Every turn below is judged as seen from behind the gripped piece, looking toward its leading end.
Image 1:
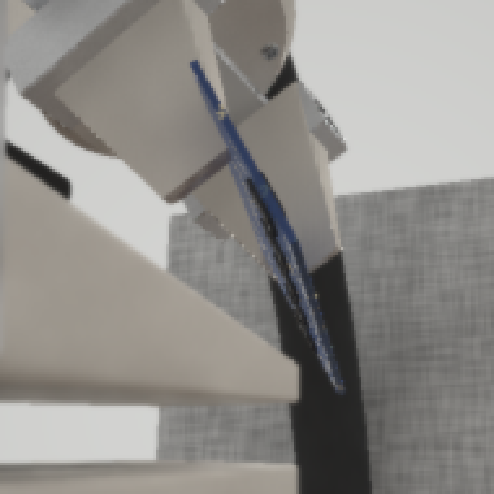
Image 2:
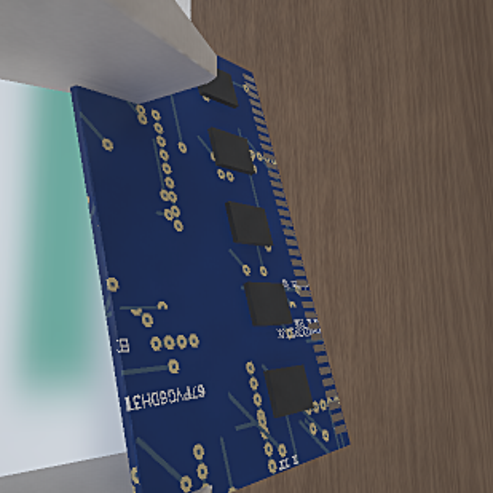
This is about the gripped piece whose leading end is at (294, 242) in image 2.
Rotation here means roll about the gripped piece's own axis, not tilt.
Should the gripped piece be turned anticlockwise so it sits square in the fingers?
No

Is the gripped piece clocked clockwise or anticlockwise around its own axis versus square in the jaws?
Anticlockwise
